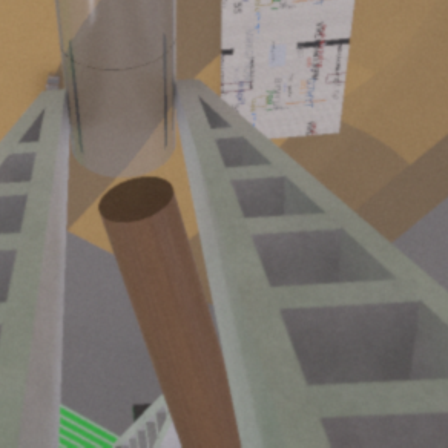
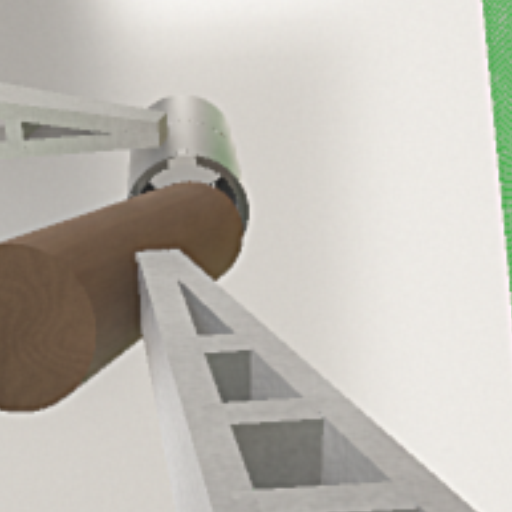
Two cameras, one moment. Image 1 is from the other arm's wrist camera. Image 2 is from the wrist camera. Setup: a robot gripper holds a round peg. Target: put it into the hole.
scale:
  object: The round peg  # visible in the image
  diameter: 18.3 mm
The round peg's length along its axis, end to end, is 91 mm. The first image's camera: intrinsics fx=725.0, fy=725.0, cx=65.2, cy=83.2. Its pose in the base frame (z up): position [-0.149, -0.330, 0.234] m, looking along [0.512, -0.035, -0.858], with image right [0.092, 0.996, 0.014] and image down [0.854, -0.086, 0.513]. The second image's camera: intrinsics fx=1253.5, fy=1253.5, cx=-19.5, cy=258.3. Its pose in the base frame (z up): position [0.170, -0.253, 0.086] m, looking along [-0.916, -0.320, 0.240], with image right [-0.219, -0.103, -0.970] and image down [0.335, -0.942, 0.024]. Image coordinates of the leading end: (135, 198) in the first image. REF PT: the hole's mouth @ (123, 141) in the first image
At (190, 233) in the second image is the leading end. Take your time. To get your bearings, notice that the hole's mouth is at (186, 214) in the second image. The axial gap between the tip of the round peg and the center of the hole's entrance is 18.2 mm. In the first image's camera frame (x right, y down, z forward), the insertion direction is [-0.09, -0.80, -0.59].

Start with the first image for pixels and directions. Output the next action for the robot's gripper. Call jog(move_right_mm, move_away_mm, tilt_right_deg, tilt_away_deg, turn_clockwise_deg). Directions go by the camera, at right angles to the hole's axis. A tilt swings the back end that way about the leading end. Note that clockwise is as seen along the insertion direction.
jog(-2.1, -0.4, -13, 12, 0)
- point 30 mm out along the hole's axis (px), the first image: (128, 234)
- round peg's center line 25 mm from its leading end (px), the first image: (162, 281)
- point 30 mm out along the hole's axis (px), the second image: (191, 268)
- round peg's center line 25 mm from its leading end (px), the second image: (156, 251)
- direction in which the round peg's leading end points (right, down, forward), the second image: [0.36, -0.13, 0.92]
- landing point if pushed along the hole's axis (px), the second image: (187, 203)
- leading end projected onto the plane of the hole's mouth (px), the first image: (132, 139)
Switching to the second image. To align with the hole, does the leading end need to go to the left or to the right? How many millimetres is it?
0.3 mm left
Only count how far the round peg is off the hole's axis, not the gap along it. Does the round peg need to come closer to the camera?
No.
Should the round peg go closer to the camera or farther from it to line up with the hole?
Farther
